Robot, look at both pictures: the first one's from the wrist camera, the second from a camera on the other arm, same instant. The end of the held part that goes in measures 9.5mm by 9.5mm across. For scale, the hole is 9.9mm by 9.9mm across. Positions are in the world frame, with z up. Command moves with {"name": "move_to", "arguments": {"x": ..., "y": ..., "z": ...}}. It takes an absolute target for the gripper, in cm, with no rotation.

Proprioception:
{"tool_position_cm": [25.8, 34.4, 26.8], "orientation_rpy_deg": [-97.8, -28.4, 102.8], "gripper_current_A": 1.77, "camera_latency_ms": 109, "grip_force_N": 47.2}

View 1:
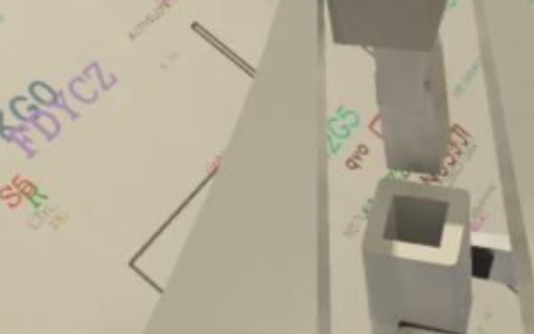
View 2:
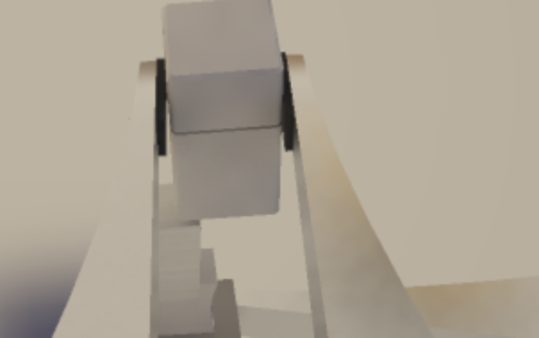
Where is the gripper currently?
[25.8, 34.4, 26.8]
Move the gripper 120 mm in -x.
{"name": "move_to", "arguments": {"x": 13.8, "y": 34.4, "z": 26.8}}
